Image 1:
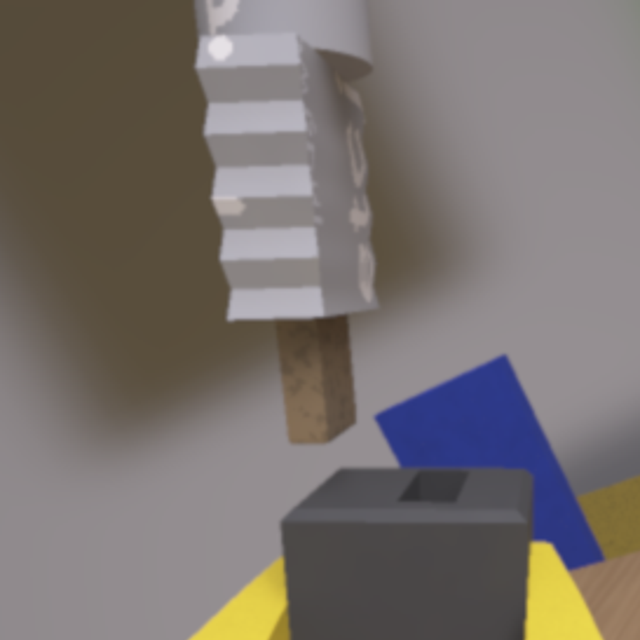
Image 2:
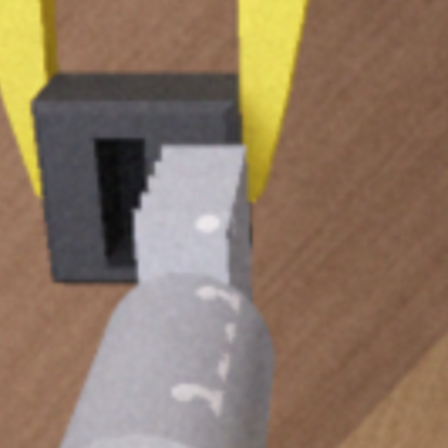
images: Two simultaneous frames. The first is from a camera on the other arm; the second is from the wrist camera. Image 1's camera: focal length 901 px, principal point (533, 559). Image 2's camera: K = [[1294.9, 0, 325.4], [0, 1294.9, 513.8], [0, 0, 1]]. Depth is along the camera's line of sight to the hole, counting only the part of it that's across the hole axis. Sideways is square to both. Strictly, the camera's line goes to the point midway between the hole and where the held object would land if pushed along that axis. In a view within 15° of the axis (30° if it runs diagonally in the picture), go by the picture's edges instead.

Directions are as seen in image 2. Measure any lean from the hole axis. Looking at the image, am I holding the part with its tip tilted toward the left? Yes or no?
Yes
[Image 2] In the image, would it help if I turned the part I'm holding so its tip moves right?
Yes
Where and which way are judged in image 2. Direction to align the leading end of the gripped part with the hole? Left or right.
Left
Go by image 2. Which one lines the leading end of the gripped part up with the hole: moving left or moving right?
Left
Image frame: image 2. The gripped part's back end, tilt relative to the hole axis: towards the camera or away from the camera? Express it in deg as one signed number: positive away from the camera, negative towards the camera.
-1
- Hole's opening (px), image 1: (436, 485)
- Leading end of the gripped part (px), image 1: (325, 433)
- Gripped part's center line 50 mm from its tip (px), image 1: (288, 57)
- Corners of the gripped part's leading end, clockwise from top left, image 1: (290, 444), (323, 424), (355, 423), (328, 443)
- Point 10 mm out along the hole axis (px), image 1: (434, 417)
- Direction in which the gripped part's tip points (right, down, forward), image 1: [0.03, 0.96, 0.29]
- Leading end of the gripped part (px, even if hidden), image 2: (220, 230)
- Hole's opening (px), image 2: (124, 204)
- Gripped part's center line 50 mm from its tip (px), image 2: (188, 362)
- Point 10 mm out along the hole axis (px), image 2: (113, 224)
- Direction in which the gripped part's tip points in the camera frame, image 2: [0.01, -0.52, 0.85]
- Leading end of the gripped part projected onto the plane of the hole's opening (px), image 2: (225, 215)
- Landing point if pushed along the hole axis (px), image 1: (328, 481)
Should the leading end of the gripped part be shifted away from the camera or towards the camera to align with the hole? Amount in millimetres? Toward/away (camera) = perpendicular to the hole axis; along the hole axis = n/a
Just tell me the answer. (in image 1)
Towards, 5.0 mm
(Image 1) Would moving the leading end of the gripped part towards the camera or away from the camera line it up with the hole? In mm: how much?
Towards, 5.0 mm
